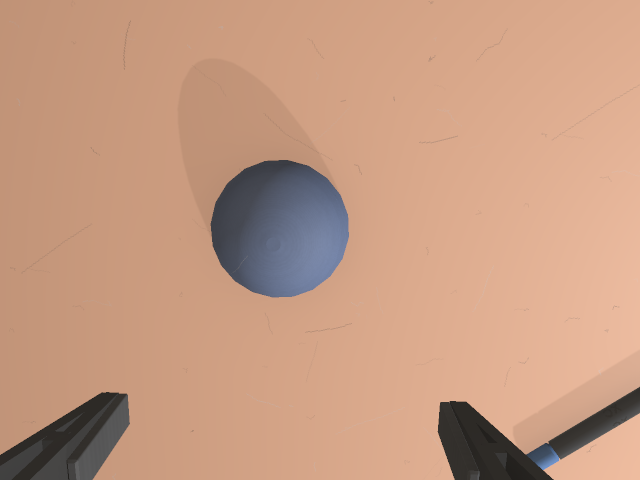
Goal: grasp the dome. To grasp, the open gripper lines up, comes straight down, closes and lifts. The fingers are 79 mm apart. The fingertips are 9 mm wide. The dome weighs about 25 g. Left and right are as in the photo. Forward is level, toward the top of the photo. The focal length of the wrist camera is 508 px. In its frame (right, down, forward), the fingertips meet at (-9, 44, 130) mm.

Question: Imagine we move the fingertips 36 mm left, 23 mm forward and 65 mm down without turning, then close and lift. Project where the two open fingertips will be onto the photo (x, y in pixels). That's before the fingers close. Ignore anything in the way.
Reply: (95, 257) and (307, 262)

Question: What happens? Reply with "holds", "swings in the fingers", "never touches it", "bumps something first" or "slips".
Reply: bumps something first
